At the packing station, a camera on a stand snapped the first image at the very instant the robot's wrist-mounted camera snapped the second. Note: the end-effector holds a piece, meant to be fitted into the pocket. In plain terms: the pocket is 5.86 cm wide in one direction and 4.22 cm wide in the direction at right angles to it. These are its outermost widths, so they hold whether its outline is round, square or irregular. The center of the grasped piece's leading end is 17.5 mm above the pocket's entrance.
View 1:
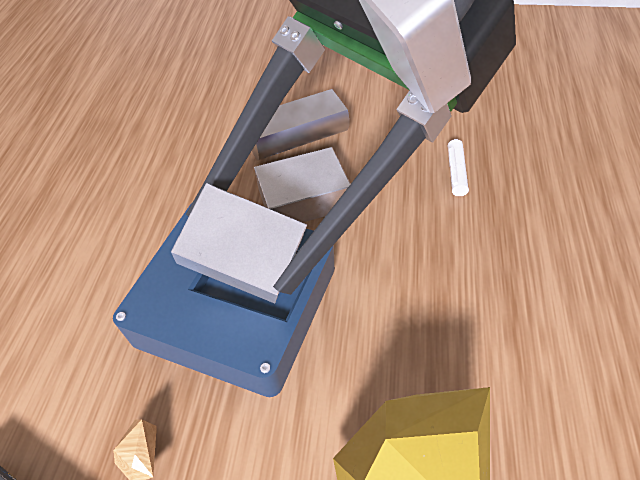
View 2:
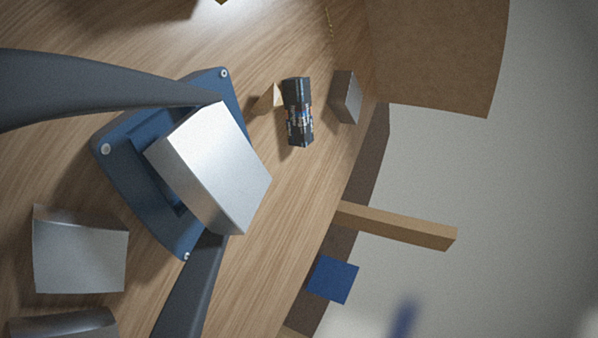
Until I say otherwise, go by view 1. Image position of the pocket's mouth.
(253,273)
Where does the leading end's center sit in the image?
(241,250)
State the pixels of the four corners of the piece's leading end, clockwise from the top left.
(209,200), (301,238), (274,302), (178,263)
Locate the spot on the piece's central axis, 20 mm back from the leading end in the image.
(241,239)
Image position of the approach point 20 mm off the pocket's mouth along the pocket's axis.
(248,253)
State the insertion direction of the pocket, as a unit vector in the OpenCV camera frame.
[0.03, 0.59, 0.80]
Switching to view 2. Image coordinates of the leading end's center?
(200,172)
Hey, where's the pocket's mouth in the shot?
(181,156)
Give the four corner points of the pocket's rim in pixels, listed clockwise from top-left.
(129,135), (188,95), (221,172), (179,214)
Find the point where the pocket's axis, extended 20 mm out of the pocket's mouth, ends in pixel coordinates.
(200,162)
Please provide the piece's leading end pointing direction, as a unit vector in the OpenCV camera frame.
[-0.86, 0.20, 0.47]
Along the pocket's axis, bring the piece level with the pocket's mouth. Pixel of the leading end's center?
(183,166)
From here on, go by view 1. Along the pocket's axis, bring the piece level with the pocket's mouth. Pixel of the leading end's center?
(246,267)
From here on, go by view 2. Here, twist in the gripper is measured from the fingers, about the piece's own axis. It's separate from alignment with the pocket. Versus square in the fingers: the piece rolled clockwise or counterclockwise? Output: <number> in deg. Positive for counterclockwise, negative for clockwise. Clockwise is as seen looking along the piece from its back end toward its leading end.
22
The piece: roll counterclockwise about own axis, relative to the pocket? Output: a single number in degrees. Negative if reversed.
1
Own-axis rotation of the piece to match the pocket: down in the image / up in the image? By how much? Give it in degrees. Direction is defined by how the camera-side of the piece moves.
Up, 1°
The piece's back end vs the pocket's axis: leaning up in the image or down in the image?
Up
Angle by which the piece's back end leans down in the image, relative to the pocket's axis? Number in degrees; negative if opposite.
-22
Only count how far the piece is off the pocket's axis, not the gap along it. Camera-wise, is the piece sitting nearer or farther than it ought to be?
farther
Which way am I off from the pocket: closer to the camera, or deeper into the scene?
Deeper into the scene.
